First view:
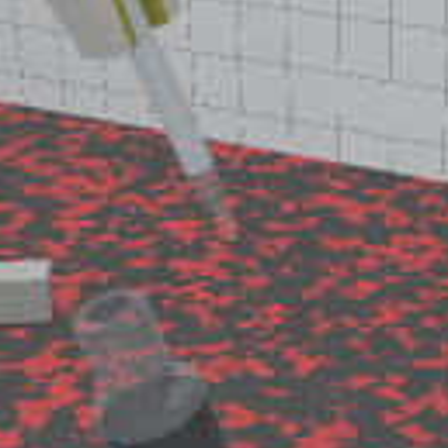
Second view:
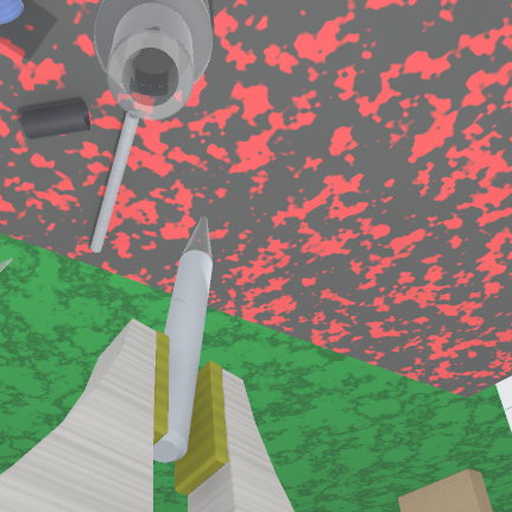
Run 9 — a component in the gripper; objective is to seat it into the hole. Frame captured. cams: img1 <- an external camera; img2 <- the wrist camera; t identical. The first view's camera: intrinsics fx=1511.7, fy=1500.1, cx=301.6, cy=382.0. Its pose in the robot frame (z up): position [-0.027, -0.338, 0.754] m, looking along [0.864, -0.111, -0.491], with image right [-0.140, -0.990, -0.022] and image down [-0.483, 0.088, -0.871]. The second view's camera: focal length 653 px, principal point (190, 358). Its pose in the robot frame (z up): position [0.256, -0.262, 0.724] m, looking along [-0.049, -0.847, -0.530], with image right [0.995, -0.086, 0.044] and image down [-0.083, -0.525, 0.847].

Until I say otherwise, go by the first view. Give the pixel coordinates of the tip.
(234, 240)
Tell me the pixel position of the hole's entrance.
(107, 308)
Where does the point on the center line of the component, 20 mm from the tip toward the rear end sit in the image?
(196, 160)
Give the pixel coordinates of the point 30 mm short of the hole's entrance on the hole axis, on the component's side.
(49, 178)
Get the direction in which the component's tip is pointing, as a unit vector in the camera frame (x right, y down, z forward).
[0.34, 0.73, 0.59]
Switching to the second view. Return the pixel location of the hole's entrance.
(150, 77)
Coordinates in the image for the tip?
(203, 218)
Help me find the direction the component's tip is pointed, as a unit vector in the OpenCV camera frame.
[0.10, -0.62, 0.78]
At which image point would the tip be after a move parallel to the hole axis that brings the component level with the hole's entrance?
(203, 215)
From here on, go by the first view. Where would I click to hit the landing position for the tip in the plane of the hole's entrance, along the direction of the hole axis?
(237, 246)
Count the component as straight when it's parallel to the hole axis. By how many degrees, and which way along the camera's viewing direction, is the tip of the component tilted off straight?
6° away from the camera
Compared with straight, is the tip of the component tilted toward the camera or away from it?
The tip is tilted 6° away from the camera.
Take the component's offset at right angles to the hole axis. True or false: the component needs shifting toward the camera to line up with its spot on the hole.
True
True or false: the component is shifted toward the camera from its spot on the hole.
False
